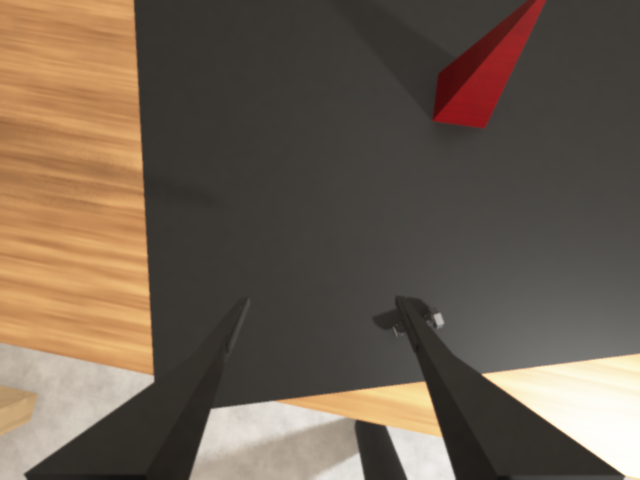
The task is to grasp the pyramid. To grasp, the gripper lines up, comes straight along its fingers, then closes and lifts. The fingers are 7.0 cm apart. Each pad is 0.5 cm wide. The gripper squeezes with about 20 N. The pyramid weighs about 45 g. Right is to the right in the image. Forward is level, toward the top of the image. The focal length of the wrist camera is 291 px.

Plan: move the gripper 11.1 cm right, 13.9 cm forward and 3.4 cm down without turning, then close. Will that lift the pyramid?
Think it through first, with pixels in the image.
Open fingertips: [439, 78] and [547, 76]
Their height above the table: 3.4 cm
Way in: clear.
The fingers overlap it by 1.4 cm from their tips.
Width at the pads: 2.5 cm
Once gripped, the pads press on it about 15° from head-on.
Weight: about 45 g
Center of mass: [476, 80]
The pads can hold that.
Answer: Yes
